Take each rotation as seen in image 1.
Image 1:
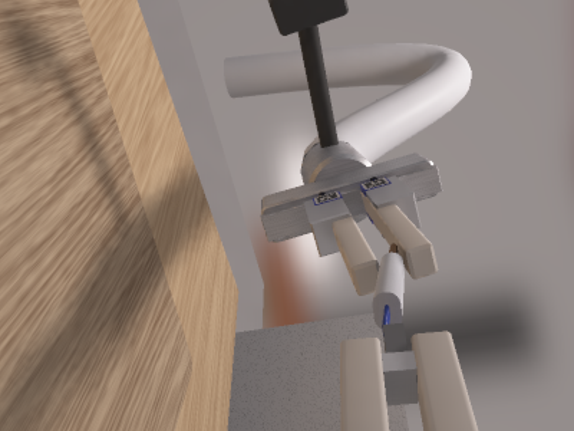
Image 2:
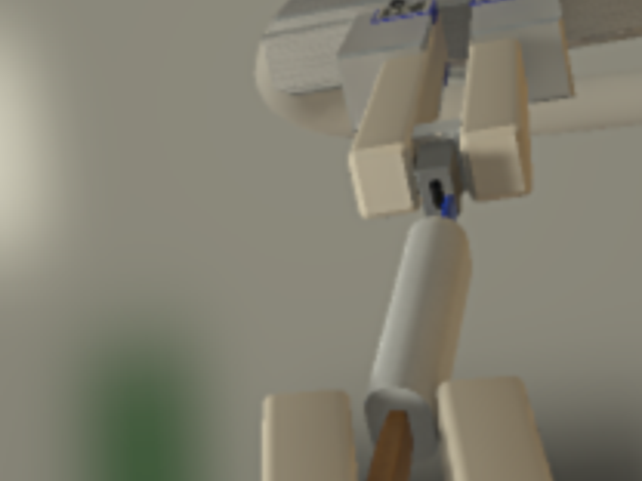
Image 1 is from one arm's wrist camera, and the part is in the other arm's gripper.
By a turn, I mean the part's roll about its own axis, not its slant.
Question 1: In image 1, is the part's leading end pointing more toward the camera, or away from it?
toward
